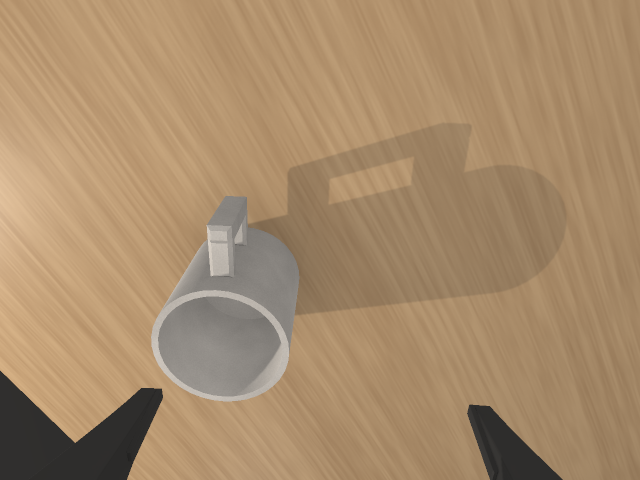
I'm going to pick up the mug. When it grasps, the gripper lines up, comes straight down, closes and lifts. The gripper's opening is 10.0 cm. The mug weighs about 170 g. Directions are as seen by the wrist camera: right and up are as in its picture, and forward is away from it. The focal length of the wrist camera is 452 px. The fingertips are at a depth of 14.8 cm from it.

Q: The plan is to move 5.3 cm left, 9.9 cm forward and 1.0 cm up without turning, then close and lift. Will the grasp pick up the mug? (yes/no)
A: yes
